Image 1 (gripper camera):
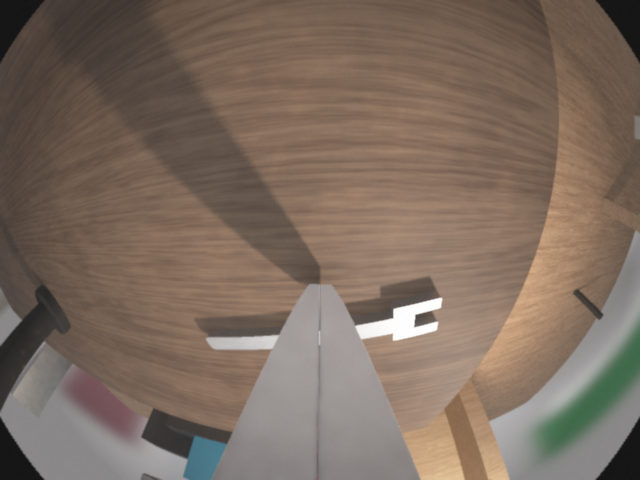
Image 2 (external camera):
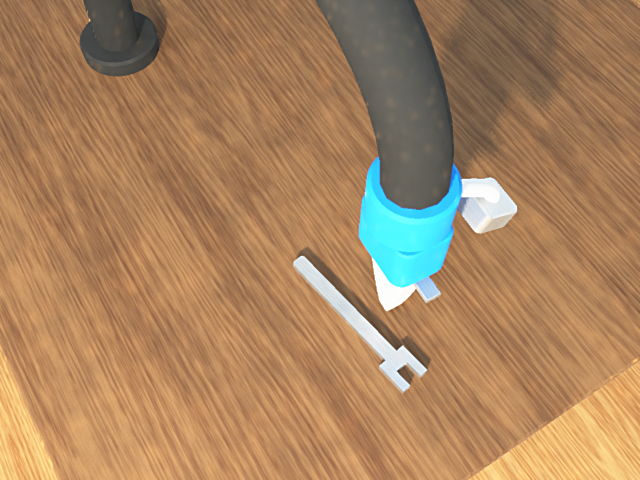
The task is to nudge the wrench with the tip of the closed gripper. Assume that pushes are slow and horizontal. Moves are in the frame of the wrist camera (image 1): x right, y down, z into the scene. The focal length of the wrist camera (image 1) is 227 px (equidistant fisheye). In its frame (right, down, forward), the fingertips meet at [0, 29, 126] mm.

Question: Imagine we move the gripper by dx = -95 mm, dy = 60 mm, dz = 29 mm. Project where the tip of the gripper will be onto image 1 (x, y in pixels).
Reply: [204, 348]

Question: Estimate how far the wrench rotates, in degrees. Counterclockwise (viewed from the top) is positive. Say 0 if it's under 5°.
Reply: 9

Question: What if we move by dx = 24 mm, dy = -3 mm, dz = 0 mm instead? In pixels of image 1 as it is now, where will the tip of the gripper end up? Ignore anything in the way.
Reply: [362, 285]
